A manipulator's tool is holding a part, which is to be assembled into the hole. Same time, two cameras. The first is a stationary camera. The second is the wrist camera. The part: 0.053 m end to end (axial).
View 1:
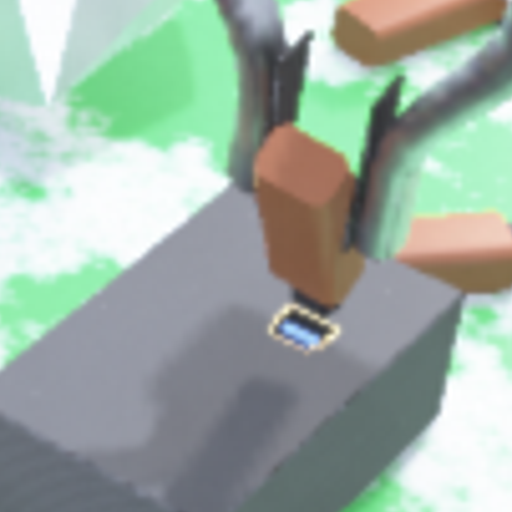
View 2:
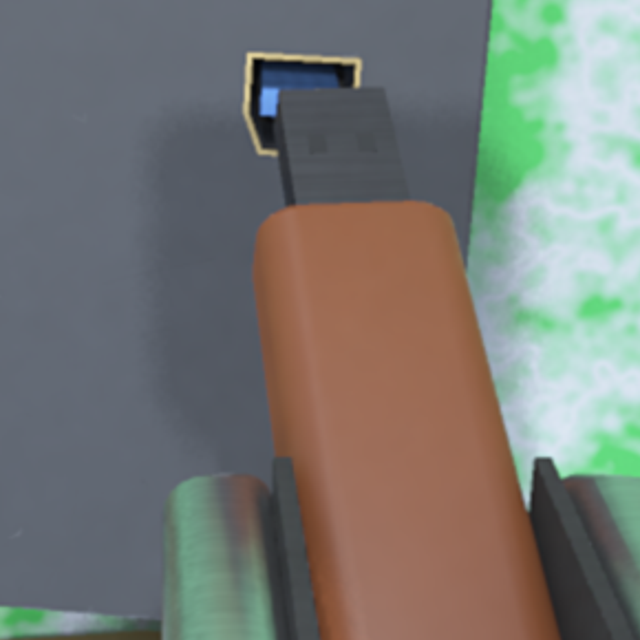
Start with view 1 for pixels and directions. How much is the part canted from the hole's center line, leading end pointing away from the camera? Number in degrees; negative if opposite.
33.4
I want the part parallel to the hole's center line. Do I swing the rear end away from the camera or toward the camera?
away
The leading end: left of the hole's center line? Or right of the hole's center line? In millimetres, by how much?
1.9 mm right
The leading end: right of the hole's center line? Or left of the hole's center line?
right
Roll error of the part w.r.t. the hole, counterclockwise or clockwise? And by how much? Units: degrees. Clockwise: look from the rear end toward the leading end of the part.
1.5° counterclockwise
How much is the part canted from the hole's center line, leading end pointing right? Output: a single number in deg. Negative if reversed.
6.4
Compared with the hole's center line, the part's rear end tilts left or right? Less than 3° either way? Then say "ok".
left
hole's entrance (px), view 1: (301, 330)
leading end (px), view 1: (320, 292)
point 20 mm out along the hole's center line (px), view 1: (319, 228)
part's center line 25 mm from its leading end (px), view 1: (312, 234)
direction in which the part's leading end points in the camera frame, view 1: [0.11, 0.47, 0.88]
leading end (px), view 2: (325, 118)
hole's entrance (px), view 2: (300, 106)
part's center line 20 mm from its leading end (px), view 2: (367, 341)
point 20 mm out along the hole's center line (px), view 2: (309, 177)
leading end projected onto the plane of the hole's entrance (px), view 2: (321, 95)
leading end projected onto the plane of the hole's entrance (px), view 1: (313, 331)
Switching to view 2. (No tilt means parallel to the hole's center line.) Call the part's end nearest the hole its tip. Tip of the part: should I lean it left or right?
Right.
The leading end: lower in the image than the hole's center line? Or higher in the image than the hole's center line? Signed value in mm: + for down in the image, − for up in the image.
-1.0
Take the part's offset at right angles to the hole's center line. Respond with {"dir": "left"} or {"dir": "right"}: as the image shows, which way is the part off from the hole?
{"dir": "right"}
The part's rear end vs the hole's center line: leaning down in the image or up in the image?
down
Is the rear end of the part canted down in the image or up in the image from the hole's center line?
down
